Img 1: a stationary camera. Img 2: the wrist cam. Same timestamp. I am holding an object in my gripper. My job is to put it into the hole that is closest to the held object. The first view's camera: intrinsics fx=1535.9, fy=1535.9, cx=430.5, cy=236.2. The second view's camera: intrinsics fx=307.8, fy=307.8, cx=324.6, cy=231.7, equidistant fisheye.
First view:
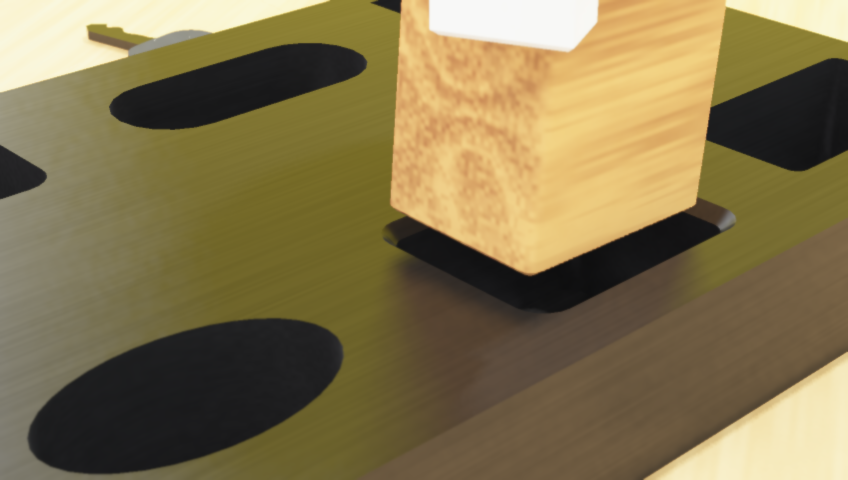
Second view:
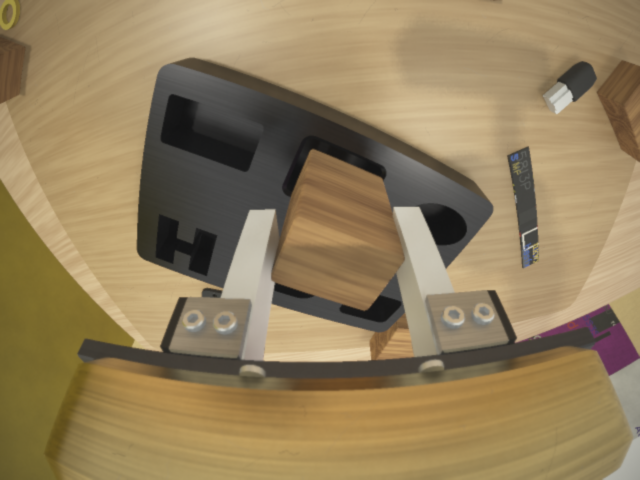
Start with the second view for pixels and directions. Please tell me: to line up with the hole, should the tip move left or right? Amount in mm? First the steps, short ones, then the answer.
Tip at (336, 187), hole at (333, 180)
Gap along the axis ≈ 2.9 mm
Pushed straight in, it lands at (336, 184)
Its miss has a component of 2.1 px right
Scale that way ≈ 2.11 px/mm
Offset = 2.1 / 2.11 = 1.0 mm
Answer: 1.0 mm left
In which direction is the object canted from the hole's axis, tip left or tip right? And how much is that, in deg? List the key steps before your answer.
Tip at (336, 187)
50 mm back along its center line: (335, 254)
If it were straight, that would be at (340, 260)
The difference has a component of 4.8 px left
At about 3.01 px/mm, that's 4.8 / 3.01 = 1.6 mm
Its back end leans asin(1.6 / 50) = 2° that way, so its tip points right
Answer: 2° right
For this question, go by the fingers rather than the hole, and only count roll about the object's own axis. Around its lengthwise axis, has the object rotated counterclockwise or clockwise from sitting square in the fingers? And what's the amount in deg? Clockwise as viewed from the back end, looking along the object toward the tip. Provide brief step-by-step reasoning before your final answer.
Across its tip, its midline runs from (301, 173) to (369, 200)
Square in the fingers, that would run from (299, 187) to (373, 187)
So it's rolled about 24° clockwise
Answer: 24° clockwise
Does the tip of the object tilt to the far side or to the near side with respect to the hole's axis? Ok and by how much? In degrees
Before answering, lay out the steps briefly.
Tip at (336, 187)
50 mm back along its center line: (335, 254)
If it were straight, that would be at (340, 260)
The difference has a component of 5.9 px to the near side
At about 2.23 px/mm, that's 5.9 / 2.23 = 2.6 mm
Its back end leans asin(2.6 / 50) = 3° that way, so its tip points to the far side
Answer: 3° to the far side
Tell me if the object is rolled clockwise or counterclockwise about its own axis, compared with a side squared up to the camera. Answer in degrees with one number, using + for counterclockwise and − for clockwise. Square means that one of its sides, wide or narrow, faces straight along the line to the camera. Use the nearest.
-24
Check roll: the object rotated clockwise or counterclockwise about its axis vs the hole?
Counterclockwise
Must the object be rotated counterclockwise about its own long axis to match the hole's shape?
No
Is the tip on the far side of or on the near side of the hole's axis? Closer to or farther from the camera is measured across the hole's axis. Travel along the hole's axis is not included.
Far side
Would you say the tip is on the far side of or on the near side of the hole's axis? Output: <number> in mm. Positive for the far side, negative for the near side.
2.1
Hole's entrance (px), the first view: (560, 225)
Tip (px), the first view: (544, 207)
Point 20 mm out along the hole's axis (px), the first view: (566, 92)
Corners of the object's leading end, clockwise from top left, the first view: (391, 207), (557, 149), (692, 206), (529, 276)
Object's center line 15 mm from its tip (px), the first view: (555, 107)
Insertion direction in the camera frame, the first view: [0.00, 0.89, 0.45]
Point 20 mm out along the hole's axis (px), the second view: (335, 203)
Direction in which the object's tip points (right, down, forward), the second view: [0.04, -0.56, 0.83]
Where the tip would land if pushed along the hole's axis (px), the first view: (544, 226)
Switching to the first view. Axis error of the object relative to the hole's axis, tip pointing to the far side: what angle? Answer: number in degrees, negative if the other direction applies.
-1
